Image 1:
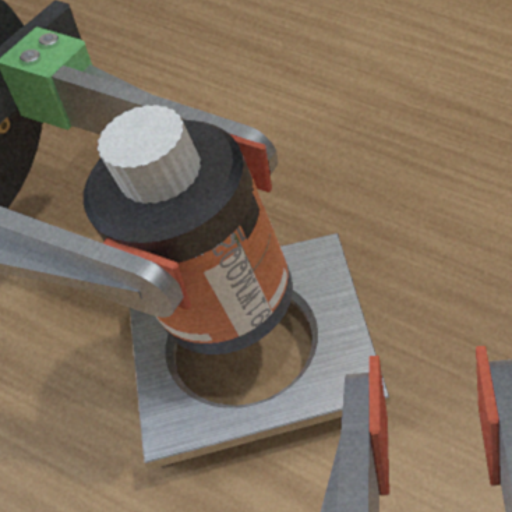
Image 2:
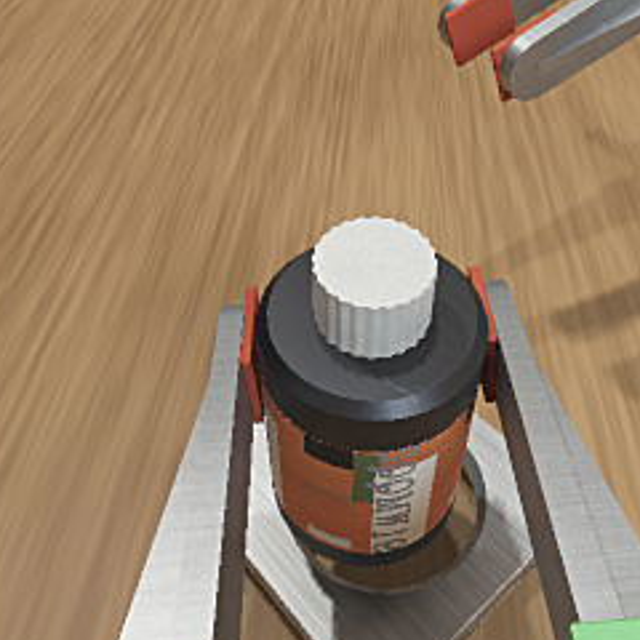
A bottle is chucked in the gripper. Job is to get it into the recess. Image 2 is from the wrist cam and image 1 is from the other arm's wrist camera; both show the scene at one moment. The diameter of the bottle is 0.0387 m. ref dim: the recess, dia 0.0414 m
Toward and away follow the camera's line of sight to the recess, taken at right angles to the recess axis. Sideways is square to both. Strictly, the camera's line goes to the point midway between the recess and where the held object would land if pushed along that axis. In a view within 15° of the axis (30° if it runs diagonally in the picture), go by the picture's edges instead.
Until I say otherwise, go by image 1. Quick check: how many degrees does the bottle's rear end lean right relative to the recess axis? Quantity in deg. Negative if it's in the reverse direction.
-6.1
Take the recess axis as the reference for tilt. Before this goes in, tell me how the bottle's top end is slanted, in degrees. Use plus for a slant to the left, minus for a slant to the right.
+6.1°
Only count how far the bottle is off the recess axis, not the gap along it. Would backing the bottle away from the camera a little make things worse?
Yes
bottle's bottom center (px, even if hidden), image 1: (229, 299)
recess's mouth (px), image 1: (242, 339)
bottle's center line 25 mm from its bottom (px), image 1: (201, 247)
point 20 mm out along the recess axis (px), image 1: (229, 301)
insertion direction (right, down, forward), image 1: [0.01, 0.61, 0.79]
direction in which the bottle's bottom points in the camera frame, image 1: [0.11, 0.59, 0.80]
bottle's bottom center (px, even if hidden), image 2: (364, 477)
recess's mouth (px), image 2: (385, 491)
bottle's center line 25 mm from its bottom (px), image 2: (367, 411)
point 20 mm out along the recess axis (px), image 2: (382, 438)
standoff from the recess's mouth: 12.8 mm
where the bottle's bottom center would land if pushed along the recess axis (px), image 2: (366, 510)
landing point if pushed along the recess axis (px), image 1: (237, 323)
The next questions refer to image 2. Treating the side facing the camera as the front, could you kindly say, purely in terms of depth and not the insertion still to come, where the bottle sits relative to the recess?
In front of it
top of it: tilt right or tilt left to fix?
left
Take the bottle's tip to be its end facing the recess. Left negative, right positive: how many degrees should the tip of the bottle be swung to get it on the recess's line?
3.7°
